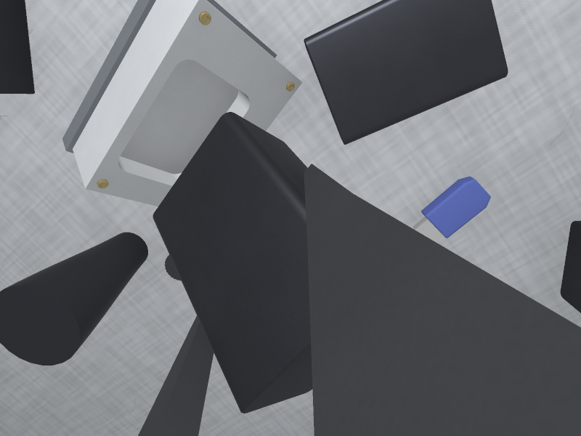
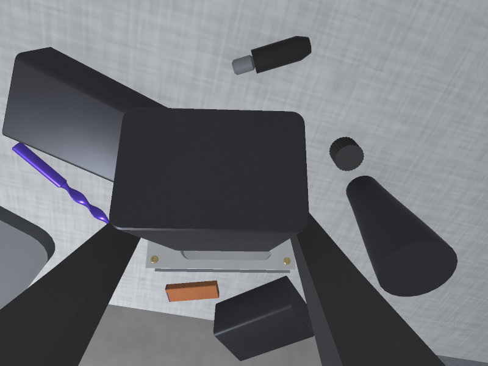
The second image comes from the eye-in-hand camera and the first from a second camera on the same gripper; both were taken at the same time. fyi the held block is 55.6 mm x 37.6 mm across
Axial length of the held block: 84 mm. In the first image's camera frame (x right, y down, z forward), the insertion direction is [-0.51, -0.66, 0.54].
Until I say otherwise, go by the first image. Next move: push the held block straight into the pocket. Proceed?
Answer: Yes. It's lined up and straight, so guide it straight in.
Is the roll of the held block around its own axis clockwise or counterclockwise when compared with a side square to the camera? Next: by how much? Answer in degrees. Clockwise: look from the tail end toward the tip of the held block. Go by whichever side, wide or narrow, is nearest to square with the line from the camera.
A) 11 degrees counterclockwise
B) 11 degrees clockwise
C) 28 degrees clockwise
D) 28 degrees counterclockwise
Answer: D
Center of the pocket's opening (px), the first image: (187, 132)
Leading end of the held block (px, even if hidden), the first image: (221, 180)
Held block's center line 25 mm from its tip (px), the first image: (247, 219)
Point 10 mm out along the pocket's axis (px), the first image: (194, 143)
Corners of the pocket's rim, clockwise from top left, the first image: (183, 52), (255, 100), (189, 191), (112, 167)
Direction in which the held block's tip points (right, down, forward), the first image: [-0.51, -0.66, 0.54]
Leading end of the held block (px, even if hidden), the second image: (223, 216)
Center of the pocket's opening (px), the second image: (227, 226)
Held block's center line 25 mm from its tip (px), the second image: (221, 207)
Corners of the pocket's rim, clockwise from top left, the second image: (183, 194), (271, 196), (272, 260), (179, 259)
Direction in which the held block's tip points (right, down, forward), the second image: [-0.03, 0.28, 0.96]
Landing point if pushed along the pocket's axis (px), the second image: (225, 226)
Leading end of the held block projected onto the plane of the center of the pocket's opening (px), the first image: (188, 130)
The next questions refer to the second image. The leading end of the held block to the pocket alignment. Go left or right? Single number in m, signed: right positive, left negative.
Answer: +0.0013
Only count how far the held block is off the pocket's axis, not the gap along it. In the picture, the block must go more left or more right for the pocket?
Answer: More right
